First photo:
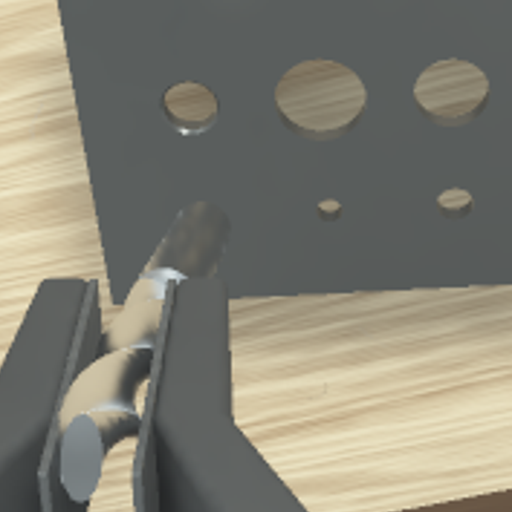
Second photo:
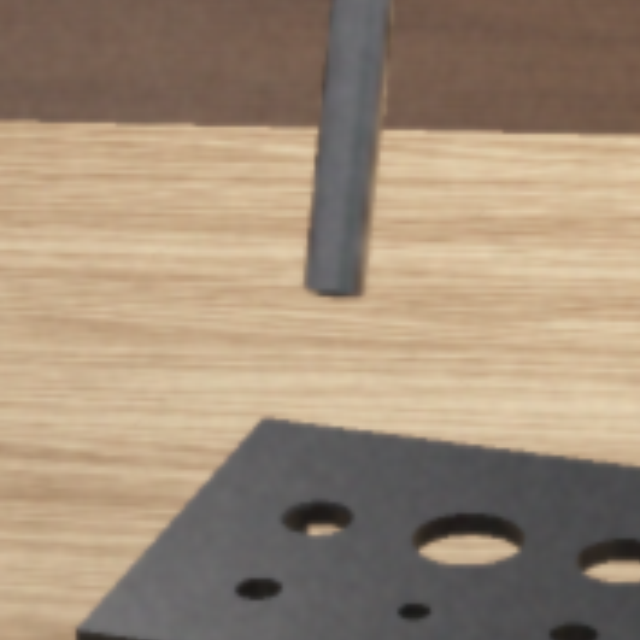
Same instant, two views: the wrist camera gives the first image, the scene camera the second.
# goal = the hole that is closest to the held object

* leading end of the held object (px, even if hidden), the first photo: (203, 228)
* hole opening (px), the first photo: (189, 107)
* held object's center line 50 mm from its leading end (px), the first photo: (156, 316)
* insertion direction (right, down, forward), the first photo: [0.00, -0.60, 0.80]
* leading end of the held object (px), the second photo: (333, 296)
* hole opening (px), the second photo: (317, 517)
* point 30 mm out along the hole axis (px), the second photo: (307, 301)
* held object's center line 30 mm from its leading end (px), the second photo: (357, 53)
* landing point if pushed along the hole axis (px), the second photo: (343, 527)
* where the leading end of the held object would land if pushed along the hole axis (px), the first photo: (217, 116)

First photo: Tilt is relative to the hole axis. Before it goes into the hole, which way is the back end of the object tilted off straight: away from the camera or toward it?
The back end is tilted 21° toward the camera.

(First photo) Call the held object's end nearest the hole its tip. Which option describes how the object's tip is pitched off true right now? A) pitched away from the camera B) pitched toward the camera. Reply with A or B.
A

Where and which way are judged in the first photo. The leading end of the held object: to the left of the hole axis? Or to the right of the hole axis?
right

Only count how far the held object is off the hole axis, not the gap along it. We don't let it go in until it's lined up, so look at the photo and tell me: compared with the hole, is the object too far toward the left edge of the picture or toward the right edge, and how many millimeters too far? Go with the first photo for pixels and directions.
Toward the right edge, 4.4 mm

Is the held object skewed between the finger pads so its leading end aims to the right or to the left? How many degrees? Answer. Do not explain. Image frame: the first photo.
right, 1 degree

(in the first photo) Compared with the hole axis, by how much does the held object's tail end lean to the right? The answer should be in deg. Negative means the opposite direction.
-5
